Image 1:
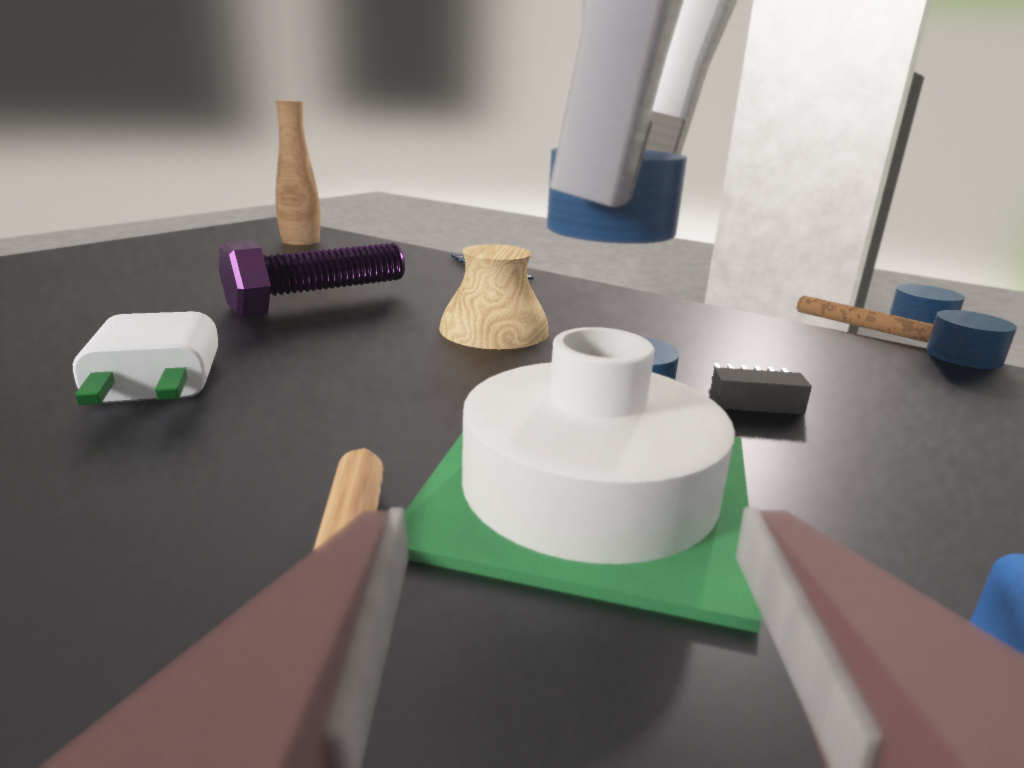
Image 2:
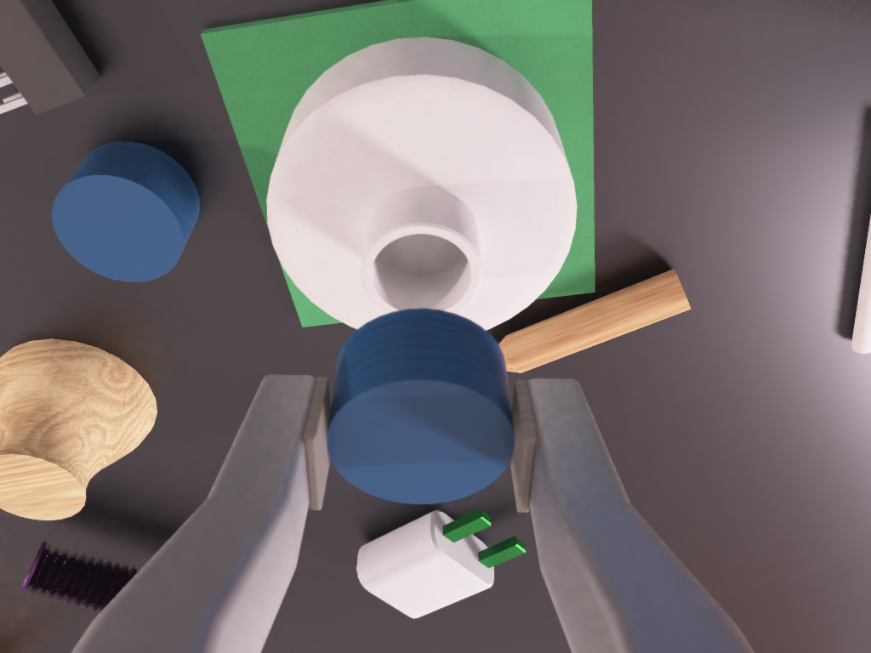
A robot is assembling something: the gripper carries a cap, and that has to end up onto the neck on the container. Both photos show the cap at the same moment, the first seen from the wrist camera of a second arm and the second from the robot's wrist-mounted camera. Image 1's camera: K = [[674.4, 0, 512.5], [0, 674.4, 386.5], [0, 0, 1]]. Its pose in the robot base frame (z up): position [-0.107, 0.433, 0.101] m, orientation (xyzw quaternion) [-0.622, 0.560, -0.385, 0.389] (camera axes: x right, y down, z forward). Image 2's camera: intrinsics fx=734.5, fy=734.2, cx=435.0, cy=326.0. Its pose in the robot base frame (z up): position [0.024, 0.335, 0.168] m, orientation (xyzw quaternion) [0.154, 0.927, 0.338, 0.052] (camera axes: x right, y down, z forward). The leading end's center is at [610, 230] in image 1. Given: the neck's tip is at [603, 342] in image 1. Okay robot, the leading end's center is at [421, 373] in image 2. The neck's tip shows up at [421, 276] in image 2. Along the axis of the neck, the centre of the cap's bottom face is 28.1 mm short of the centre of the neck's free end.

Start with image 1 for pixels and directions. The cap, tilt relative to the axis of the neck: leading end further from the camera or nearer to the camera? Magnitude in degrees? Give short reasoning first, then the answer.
If it were straight, the cap would be seen about 80° from end-on
It's seen about 80° from end-on
Its rear end leans 80 - 80 = 0°
Answer: 0°
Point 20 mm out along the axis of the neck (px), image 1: [611, 264]
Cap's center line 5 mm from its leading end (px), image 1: [612, 208]
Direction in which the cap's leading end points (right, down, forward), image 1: [-0.04, 0.91, 0.40]
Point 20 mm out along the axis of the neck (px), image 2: [420, 339]
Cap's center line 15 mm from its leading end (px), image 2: [420, 436]
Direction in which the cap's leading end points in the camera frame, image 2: [-0.01, -0.64, 0.77]
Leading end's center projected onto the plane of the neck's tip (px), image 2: [422, 280]
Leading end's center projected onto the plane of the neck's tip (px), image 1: [599, 342]
